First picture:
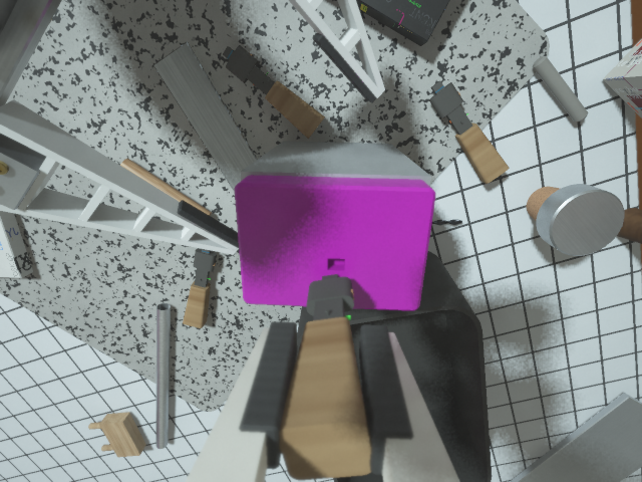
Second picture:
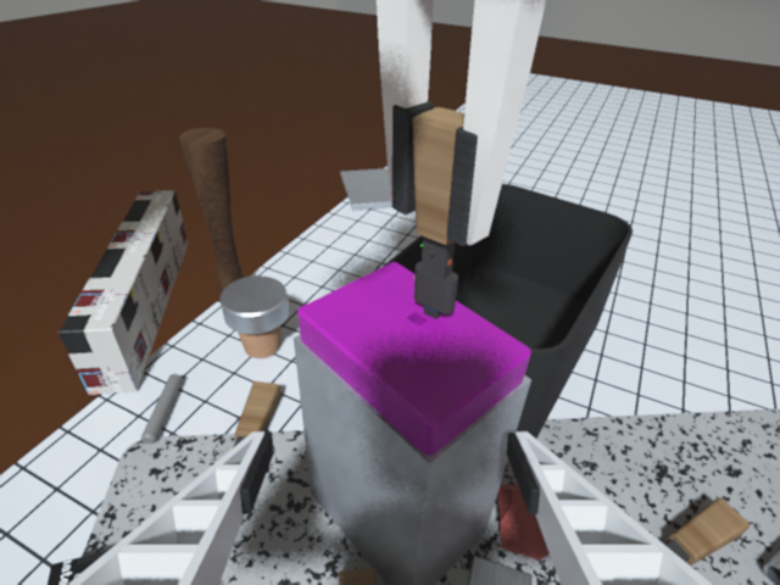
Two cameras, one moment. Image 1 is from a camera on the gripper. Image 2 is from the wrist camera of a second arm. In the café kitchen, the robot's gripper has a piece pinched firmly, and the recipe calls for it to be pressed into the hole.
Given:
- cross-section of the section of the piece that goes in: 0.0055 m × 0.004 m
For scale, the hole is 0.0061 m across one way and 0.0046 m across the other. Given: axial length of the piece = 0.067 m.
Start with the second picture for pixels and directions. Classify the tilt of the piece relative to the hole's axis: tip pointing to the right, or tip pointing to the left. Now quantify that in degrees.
Right, 1.5°
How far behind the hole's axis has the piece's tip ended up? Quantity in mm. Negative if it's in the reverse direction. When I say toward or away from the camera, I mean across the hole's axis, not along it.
3
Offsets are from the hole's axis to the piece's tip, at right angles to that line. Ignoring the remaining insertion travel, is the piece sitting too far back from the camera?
Yes.
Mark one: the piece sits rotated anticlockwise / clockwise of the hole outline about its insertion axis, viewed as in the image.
anticlockwise
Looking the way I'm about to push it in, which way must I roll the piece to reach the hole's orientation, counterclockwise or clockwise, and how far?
Clockwise, 11.4°.
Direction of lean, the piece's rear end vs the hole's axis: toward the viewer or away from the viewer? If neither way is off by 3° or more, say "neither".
neither
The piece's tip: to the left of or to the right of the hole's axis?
Right
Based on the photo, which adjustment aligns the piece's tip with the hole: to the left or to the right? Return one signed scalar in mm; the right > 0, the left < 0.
-5
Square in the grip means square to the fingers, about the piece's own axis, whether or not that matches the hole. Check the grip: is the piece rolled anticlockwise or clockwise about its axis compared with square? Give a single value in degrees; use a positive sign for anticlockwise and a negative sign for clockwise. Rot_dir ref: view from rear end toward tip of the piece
11.4
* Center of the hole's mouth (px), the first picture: (336, 264)
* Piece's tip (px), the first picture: (330, 279)
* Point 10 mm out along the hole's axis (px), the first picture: (335, 278)
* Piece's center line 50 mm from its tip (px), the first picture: (327, 382)
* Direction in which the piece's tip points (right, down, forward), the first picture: [0.04, -0.35, 0.94]
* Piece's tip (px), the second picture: (433, 313)
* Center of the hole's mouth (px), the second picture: (417, 319)
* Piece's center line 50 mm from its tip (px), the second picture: (443, 178)
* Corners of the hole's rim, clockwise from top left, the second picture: (405, 317), (415, 311), (428, 320), (418, 326)
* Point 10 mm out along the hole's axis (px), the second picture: (419, 295)
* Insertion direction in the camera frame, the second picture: [-0.03, 0.79, 0.61]
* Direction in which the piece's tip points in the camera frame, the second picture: [-0.01, 0.78, 0.62]
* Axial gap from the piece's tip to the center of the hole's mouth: 0 mm
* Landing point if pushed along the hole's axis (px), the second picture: (433, 314)
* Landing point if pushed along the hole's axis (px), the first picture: (330, 279)
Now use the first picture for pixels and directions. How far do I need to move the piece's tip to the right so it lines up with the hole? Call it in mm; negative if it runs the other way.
2
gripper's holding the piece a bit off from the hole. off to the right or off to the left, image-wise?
to the left
